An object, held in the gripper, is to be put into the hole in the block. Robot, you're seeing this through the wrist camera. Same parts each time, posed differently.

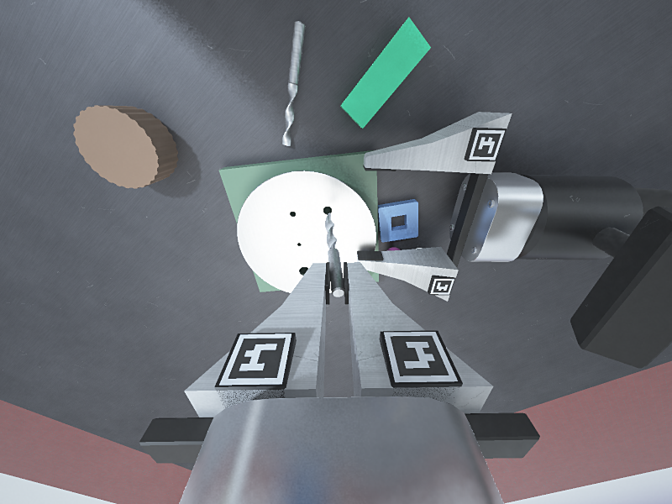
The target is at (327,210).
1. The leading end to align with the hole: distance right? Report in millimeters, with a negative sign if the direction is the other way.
-1
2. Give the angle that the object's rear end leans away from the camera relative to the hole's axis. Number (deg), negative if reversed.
9

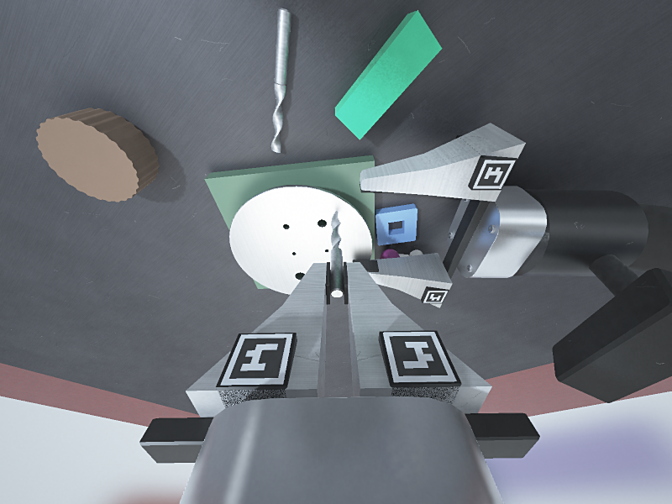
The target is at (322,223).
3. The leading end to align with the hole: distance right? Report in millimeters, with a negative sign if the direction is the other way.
-10
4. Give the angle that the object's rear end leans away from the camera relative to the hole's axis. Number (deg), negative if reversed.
0

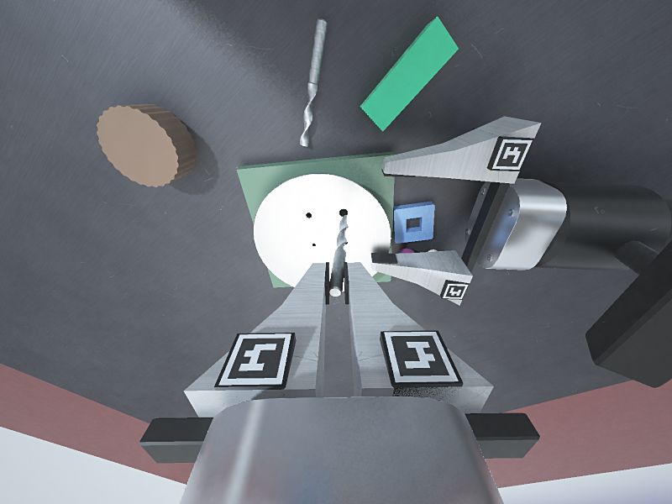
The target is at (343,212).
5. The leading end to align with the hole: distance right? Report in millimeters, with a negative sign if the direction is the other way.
-1
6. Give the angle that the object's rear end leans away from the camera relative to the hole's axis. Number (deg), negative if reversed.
5

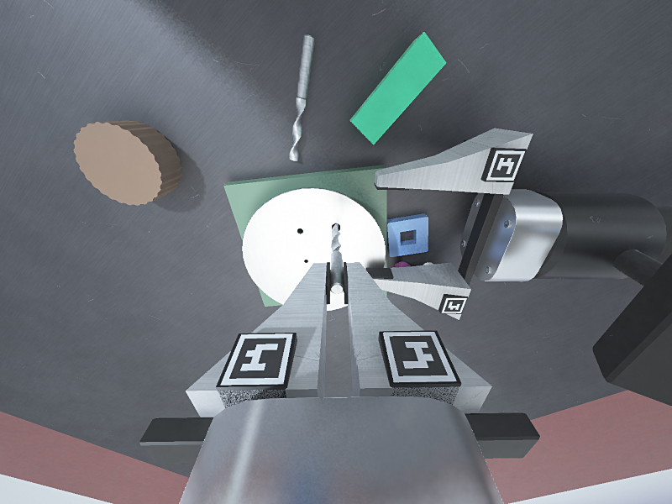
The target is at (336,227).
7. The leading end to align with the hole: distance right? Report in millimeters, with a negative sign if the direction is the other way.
0
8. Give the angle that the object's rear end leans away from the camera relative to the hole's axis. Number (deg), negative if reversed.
0

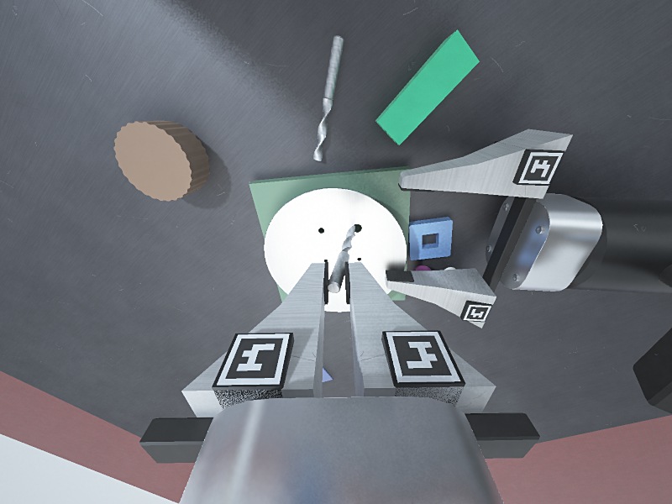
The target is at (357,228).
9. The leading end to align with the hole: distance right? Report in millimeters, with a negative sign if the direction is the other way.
3
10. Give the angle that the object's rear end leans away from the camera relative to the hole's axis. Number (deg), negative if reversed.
-1

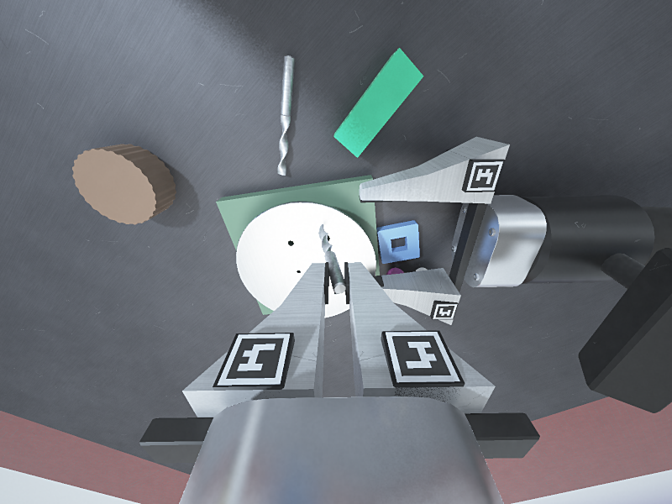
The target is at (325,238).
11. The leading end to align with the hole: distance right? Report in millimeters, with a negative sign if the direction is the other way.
4
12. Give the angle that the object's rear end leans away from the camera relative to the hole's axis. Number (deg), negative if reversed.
-2

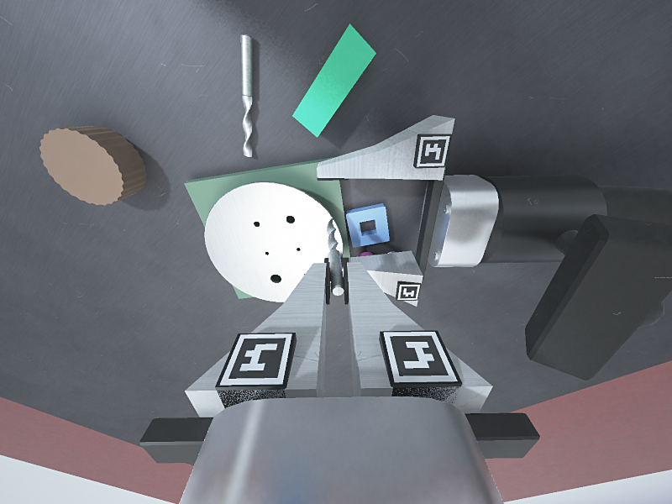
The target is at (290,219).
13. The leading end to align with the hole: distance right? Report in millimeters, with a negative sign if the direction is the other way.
-29
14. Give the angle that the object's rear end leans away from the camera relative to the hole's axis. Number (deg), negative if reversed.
2

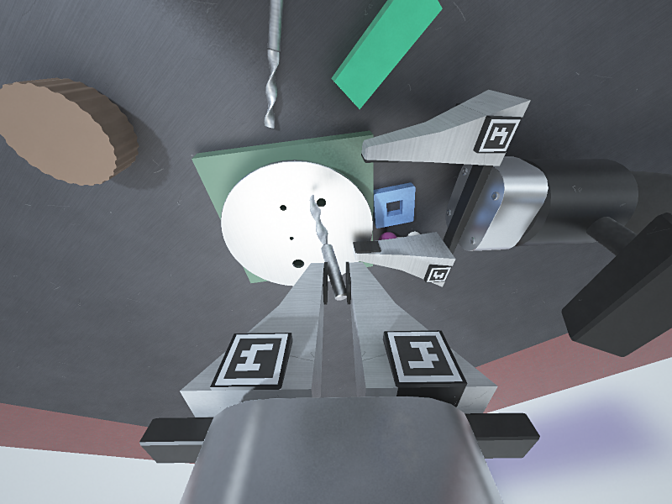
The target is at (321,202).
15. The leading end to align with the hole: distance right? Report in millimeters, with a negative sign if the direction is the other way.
6
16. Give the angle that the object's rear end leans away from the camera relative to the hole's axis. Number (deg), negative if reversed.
18
